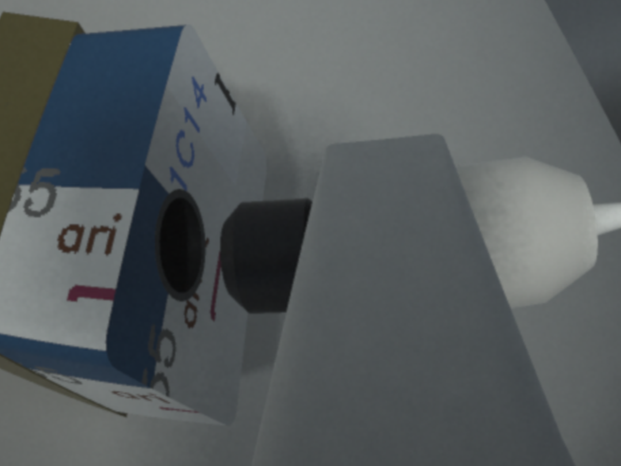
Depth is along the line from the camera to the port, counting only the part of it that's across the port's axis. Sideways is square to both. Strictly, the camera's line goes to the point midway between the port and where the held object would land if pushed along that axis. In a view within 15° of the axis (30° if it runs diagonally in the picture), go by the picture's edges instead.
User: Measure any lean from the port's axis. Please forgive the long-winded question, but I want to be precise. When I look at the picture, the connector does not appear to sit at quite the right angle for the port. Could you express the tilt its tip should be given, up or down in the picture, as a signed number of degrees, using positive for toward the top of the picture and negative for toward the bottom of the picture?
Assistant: +3°
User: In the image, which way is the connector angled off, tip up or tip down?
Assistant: Tip down
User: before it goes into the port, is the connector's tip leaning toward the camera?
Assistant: yes
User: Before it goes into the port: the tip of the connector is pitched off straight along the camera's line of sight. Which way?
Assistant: Toward the lens
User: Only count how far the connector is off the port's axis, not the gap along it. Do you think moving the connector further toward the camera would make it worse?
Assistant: Yes
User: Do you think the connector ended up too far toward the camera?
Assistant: Yes
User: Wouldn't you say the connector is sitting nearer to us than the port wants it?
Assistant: Yes
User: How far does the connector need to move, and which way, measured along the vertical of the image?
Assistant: 1.9 mm toward the top
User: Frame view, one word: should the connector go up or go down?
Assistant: up
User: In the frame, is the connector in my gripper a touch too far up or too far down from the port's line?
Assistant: down
